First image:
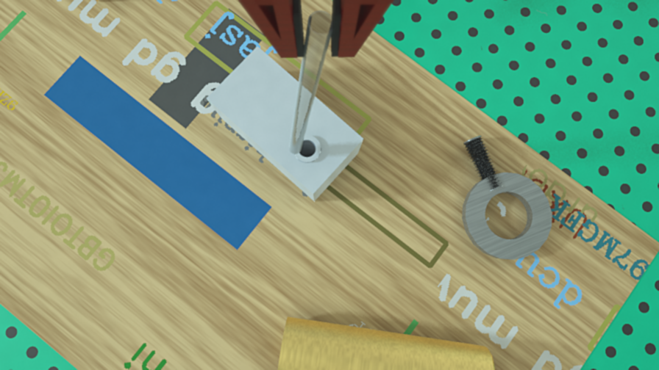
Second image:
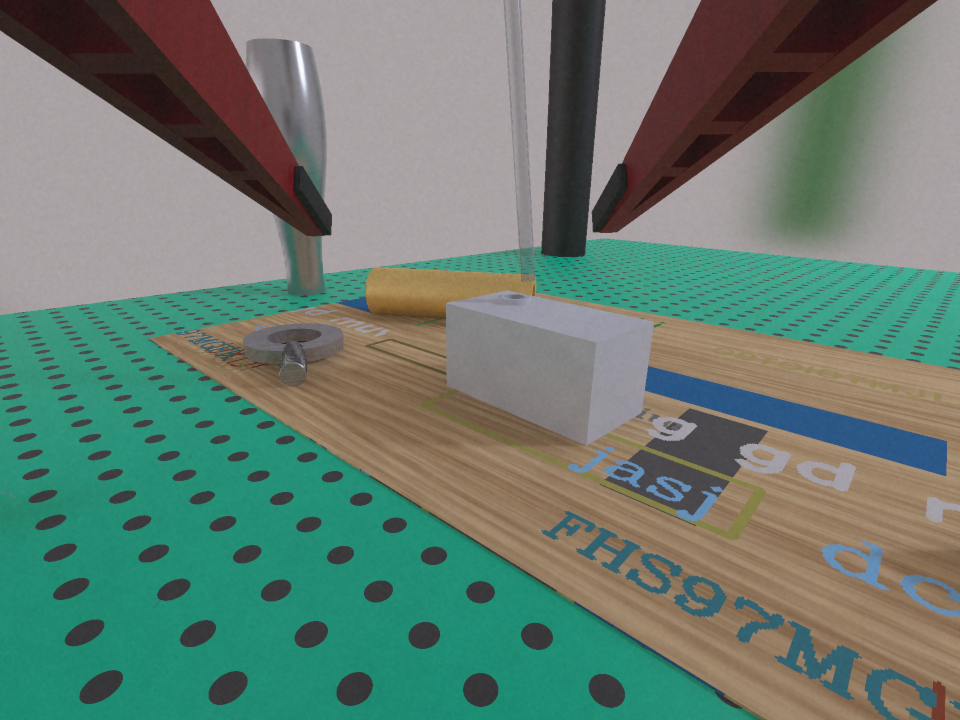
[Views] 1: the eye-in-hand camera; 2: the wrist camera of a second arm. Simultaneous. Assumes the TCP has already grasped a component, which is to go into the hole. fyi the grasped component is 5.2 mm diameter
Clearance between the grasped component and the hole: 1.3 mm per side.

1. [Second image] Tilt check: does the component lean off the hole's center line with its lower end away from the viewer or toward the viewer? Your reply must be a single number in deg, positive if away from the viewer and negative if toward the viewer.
1

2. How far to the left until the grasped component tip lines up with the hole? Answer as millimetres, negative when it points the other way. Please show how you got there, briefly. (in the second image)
Lower end at (528, 280), hole at (514, 296)
Gap along the axis ≈ 6.0 mm
Pushed straight in, it lands at (527, 296)
Its miss has a component of 13.1 px to the right
Scale that way ≈ 2.73 px/mm
Offset = 13.1 / 2.73 = 4.8 mm
Answer: 4.8

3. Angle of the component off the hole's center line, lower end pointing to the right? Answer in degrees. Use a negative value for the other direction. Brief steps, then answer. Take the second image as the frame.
Lower end at (528, 280)
50 mm back along its center line: (519, 129)
If it were straight, that would be at (535, 128)
The difference has a component of 15.6 px to the left
At about 3.05 px/mm, that's 15.6 / 3.05 = 5.1 mm
Its top leans asin(5.1 / 50) = 6° that way, so its lower end points to the right
Answer: 6

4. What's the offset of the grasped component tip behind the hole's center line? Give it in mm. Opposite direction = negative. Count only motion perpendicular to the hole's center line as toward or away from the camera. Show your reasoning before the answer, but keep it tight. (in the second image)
The second image: lower end at (528, 280), hole at (514, 296)
The first image: lower end at (295, 147), hole at (307, 148)
Let g be the gap along the axis, d the offset away from the second image's camera, and s the offset to the right in the second image
s ≈ 4.8 mm
In the second image it looks 6.1 mm out along the axis: 0.98 g + 0.21 d = 6.1
In the first image it looks 0.9 mm out along the axis: 0.21 g - 0.96 d + 0.16 s = 0.9
Solving: g = 6.0 mm, d = 1.2 mm
Answer: 1.2
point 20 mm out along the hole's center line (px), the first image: (305, 137)
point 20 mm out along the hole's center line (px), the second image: (516, 240)
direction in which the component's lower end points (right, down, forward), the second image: [0.09, 0.93, 0.36]
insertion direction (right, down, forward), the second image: [-0.01, 0.94, 0.35]
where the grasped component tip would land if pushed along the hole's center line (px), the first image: (295, 150)

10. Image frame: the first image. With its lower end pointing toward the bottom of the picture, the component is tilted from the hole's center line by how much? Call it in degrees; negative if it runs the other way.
1
